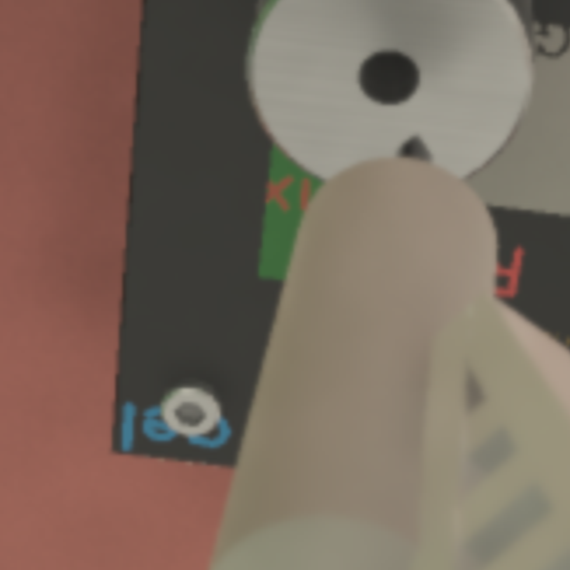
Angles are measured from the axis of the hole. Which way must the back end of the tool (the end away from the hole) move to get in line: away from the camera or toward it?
Away from the camera
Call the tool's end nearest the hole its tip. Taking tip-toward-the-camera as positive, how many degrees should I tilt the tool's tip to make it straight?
6 degrees
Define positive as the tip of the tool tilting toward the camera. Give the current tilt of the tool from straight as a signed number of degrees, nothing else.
-6
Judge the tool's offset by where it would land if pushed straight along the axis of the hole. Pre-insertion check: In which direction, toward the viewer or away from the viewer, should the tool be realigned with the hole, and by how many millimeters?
Toward the viewer, 1.9 mm
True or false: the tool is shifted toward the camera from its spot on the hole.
False
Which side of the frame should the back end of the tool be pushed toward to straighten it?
Right
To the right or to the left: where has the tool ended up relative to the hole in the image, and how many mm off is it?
To the right, 1.9 mm
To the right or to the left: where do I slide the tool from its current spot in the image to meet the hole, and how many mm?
To the left, 1.9 mm
